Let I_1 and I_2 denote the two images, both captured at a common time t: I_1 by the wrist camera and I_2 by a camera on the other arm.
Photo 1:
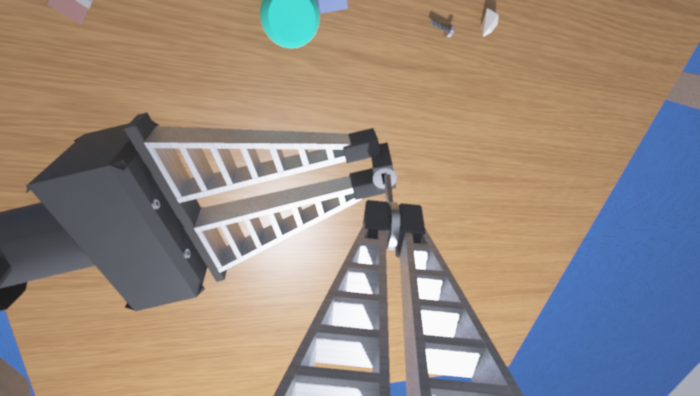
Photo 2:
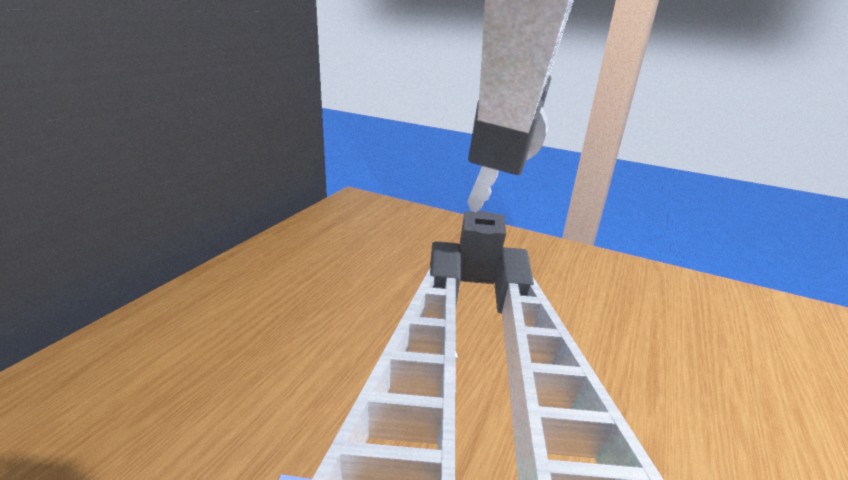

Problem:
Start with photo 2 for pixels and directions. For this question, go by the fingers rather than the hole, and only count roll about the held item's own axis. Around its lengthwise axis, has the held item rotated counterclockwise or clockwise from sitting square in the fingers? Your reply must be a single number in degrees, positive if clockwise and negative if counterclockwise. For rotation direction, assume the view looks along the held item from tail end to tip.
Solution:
0
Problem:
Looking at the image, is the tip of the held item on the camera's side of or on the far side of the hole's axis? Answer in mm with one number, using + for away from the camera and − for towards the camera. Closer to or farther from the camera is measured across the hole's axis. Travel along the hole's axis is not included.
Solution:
+0.8
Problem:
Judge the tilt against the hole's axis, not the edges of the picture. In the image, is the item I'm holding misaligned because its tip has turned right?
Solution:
No
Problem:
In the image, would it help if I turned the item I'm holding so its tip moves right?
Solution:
Yes
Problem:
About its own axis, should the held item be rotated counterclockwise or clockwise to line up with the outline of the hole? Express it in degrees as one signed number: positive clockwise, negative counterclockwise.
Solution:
-16
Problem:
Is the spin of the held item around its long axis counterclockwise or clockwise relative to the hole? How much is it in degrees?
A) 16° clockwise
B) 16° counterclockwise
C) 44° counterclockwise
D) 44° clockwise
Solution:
A
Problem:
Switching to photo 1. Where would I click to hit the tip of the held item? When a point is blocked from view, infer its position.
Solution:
[387, 175]
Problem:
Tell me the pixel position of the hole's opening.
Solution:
[384, 178]
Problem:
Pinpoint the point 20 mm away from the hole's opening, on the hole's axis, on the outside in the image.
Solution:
[388, 201]
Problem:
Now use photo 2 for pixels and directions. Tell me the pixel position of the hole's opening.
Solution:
[484, 222]
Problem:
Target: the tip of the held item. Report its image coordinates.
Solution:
[474, 209]
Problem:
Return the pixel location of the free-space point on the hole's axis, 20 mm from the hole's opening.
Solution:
[494, 173]
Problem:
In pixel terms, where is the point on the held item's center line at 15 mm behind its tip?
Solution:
[488, 175]
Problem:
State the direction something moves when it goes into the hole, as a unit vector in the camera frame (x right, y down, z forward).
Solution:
[-0.06, 0.73, 0.69]
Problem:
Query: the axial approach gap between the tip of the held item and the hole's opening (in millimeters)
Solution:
4.0 mm
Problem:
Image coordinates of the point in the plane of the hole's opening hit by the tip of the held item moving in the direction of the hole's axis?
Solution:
[472, 218]
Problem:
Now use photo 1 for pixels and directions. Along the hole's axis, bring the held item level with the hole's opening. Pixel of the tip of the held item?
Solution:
[386, 171]
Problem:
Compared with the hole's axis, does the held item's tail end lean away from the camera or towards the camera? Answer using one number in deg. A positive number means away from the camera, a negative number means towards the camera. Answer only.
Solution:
+10
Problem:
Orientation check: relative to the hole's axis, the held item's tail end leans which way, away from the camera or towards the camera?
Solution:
Away
